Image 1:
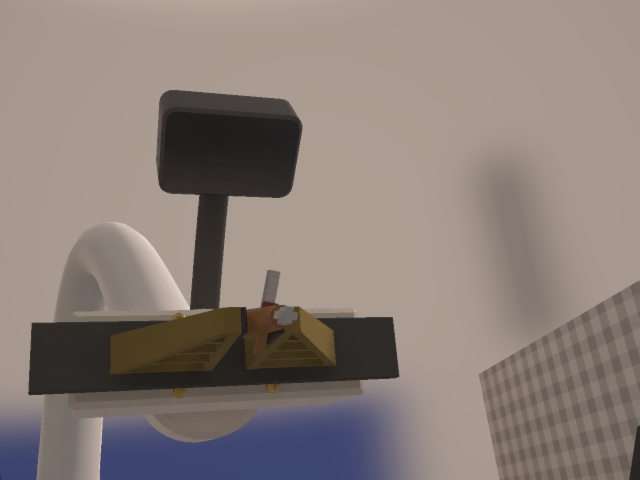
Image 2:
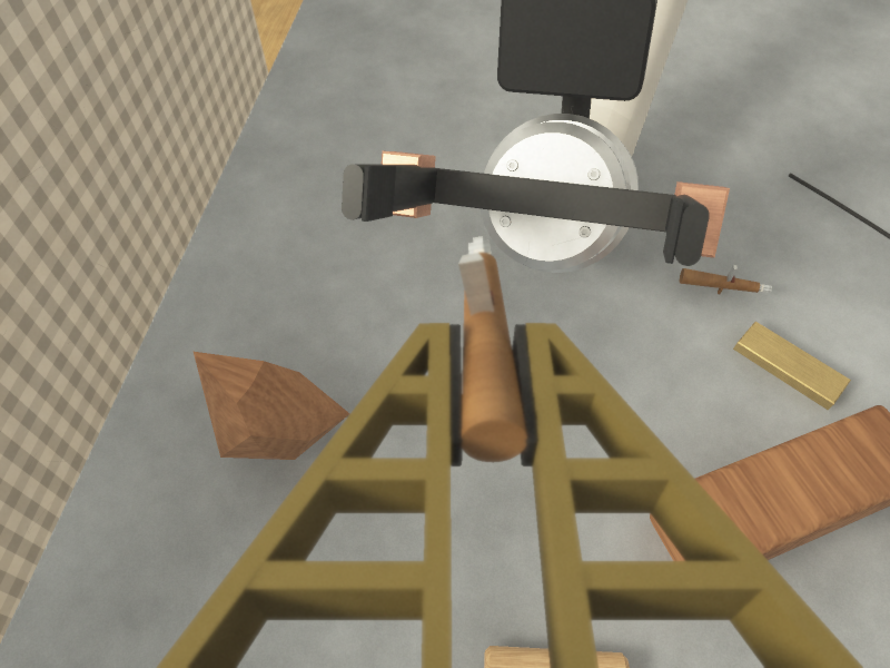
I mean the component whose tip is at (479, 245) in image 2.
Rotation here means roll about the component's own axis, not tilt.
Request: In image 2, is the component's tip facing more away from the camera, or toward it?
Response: Away
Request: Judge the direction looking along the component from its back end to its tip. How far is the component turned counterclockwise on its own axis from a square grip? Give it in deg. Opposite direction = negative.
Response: +12
